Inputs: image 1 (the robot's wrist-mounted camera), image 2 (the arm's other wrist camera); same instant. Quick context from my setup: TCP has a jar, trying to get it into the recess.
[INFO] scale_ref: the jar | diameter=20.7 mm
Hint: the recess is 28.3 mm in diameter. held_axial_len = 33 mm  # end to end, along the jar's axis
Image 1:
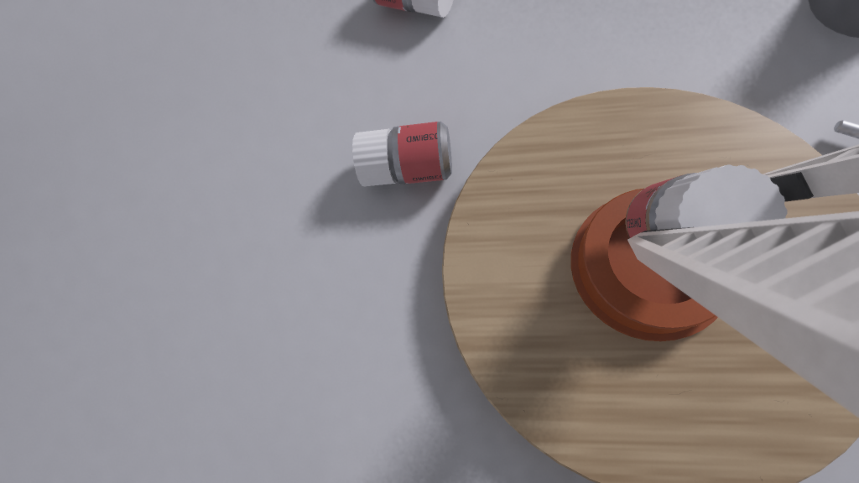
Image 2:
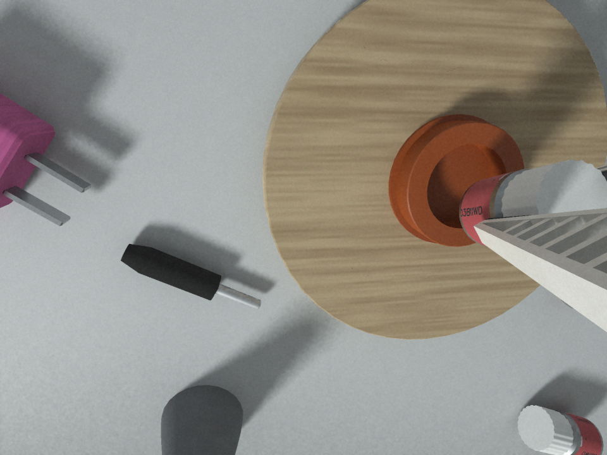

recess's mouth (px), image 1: [660, 254]
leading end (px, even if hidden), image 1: [663, 221]
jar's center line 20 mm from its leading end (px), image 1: [699, 218]
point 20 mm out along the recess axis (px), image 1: [688, 229]
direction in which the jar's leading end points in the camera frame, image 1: [0.12, -0.01, 0.99]
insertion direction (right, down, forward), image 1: [0.15, 0.32, 0.94]
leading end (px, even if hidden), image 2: [486, 213]
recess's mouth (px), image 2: [467, 187]
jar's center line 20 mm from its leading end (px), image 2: [533, 207]
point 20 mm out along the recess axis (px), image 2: [508, 201]
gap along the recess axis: 10 mm
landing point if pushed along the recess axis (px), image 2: [468, 205]
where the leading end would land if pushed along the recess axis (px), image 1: [651, 233]
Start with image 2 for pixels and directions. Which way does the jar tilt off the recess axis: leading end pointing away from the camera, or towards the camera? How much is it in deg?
8° away
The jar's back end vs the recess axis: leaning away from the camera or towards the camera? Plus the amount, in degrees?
8° towards
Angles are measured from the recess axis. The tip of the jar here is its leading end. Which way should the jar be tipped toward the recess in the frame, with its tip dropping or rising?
rising
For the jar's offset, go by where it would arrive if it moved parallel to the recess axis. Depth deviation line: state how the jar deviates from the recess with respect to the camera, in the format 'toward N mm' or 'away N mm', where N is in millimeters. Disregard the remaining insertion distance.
away 4 mm
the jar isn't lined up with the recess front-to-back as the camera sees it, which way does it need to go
forward, toward the camera
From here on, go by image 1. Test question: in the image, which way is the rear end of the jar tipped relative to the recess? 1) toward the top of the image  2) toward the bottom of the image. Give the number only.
2
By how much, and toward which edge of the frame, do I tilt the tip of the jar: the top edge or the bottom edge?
19° toward the bottom edge
